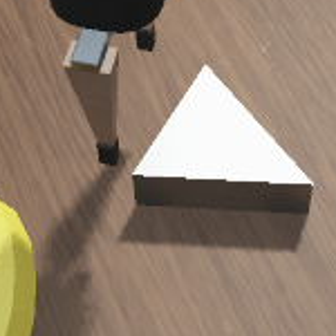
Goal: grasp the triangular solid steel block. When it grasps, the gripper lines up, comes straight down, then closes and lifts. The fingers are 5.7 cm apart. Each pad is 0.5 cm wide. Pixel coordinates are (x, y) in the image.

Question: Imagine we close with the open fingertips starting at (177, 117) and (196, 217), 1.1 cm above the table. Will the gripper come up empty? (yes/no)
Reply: yes
